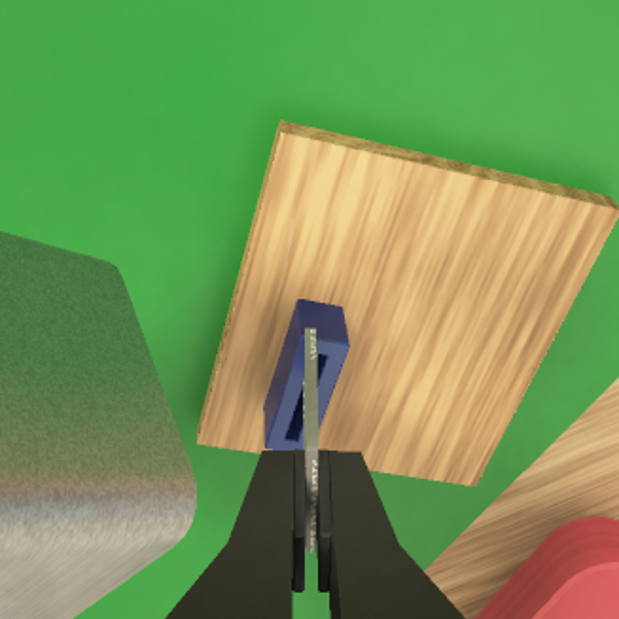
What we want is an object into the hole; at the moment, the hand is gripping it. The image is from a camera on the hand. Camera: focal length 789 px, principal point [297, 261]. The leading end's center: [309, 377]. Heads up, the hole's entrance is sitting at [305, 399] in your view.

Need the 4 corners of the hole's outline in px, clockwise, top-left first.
[314, 354], [327, 356], [297, 441], [285, 439]
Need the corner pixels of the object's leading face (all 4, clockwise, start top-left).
[304, 328], [315, 328], [313, 423], [303, 423]
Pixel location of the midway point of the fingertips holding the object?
[310, 477]
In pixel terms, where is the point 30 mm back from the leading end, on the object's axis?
[311, 493]
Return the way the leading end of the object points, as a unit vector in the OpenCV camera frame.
[0.01, -0.51, 0.86]
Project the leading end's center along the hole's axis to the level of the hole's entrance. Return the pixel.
[306, 351]
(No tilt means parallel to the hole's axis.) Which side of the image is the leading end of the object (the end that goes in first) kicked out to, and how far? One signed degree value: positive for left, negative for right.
-3°
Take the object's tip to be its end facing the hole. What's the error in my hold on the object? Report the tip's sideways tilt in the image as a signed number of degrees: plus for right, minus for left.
3°
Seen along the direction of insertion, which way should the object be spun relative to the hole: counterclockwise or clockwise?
It should be spun clockwise.
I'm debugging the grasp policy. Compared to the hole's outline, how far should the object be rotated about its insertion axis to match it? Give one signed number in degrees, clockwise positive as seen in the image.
15°
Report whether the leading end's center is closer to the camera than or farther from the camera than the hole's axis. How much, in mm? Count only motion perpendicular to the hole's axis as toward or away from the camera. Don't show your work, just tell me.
closer, 12.9 mm
